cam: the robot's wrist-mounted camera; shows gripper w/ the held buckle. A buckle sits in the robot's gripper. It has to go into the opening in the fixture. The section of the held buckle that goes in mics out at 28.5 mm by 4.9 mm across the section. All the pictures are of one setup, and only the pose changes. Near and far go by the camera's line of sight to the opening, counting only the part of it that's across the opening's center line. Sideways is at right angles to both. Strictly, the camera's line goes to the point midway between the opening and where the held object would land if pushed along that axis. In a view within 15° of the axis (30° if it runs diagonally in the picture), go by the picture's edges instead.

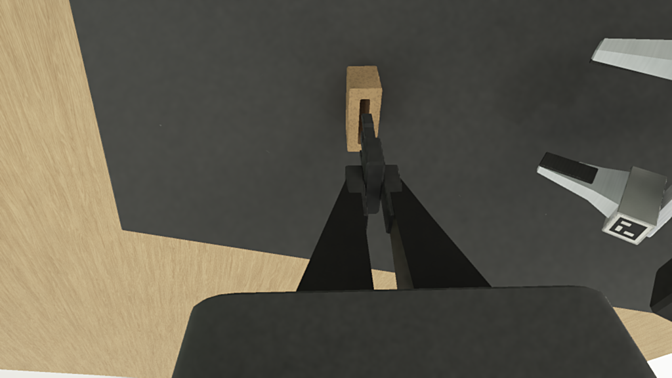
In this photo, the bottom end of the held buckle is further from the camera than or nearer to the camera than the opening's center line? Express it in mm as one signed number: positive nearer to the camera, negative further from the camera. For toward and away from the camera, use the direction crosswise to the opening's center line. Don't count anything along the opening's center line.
0
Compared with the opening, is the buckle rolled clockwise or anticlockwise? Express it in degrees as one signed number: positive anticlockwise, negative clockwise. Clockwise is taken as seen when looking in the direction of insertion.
0.0
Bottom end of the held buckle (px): x=365, y=134
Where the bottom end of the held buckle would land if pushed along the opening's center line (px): x=363, y=123

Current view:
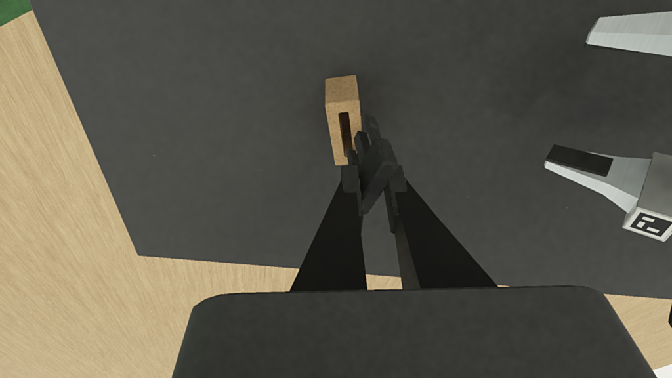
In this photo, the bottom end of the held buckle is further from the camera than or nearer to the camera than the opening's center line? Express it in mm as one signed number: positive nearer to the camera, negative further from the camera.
0
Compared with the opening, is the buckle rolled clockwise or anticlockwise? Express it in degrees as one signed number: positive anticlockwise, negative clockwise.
-28.1
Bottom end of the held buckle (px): x=359, y=135
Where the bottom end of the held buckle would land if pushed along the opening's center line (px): x=359, y=134

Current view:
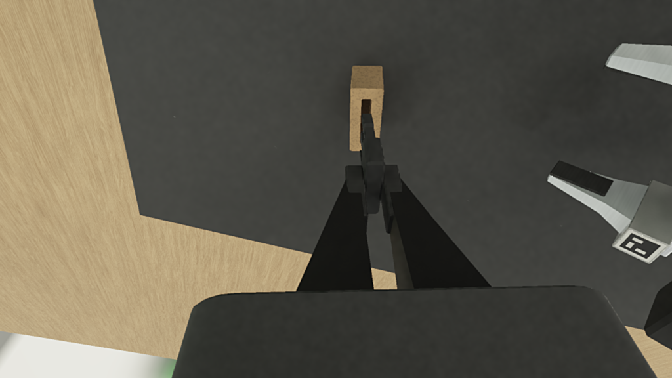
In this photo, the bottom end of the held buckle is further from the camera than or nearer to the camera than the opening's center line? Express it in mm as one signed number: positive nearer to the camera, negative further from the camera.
0
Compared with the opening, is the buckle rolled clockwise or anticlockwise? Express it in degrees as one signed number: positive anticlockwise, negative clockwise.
-0.9
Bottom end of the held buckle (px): x=365, y=134
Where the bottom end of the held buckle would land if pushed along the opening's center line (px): x=365, y=122

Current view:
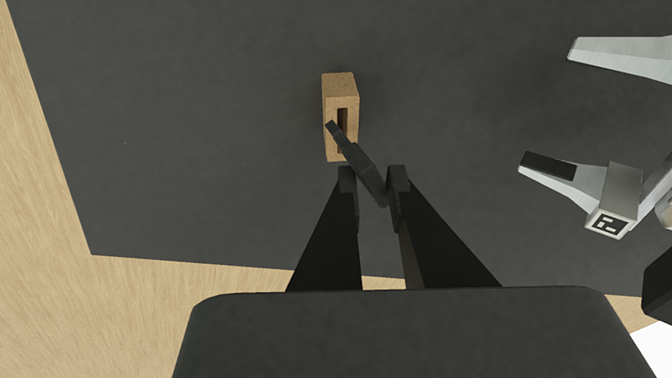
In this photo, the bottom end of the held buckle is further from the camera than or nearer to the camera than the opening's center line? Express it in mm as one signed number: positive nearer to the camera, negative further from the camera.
0
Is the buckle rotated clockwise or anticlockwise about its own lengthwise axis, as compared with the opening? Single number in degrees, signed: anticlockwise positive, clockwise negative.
25.9
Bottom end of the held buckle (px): x=338, y=138
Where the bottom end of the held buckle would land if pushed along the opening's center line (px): x=337, y=133

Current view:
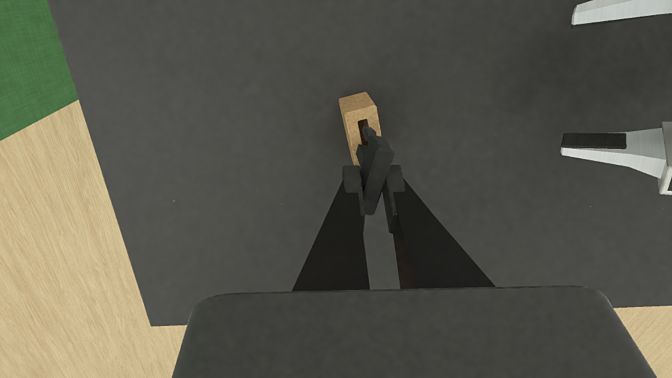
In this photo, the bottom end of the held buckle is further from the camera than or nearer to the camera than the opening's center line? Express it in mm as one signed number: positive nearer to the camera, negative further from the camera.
-1
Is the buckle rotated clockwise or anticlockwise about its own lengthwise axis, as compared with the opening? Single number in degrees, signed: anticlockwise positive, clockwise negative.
-26.7
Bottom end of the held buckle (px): x=361, y=149
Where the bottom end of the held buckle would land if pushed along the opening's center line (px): x=360, y=148

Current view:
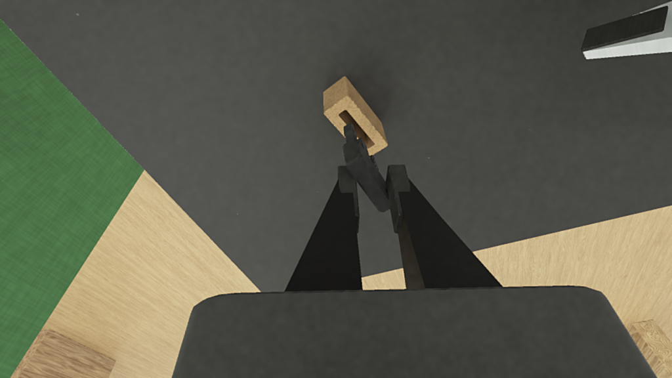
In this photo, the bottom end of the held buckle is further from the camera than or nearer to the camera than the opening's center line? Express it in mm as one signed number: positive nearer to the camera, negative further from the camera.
0
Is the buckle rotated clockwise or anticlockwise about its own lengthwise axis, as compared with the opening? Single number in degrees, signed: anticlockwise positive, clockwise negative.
-5.8
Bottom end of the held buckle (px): x=359, y=143
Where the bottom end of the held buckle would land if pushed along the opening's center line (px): x=357, y=129

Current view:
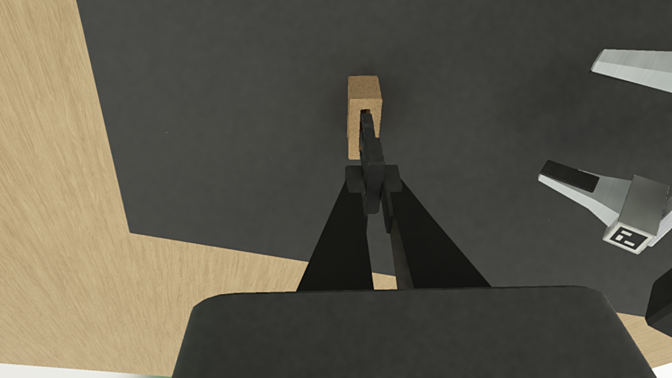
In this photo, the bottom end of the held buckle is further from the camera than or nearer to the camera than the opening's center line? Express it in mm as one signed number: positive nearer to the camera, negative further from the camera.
5
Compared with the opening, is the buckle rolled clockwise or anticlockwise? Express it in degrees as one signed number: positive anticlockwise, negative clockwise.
-0.6
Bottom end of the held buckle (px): x=365, y=134
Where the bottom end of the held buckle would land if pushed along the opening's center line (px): x=364, y=124

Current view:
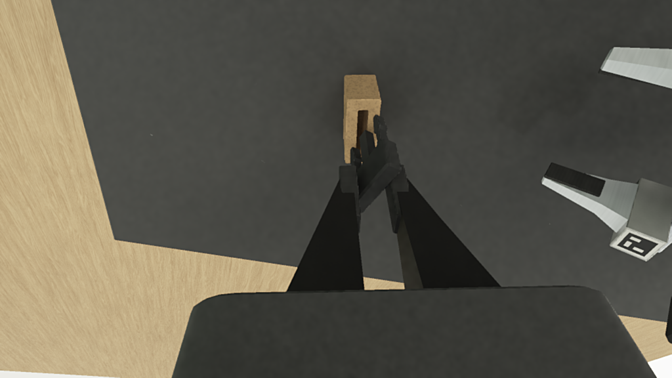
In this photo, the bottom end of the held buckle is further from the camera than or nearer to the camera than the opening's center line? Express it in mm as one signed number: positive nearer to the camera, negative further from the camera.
0
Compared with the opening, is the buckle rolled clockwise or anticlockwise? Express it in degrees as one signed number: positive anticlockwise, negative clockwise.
-28.6
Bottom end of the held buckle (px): x=366, y=134
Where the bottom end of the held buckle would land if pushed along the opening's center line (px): x=366, y=134
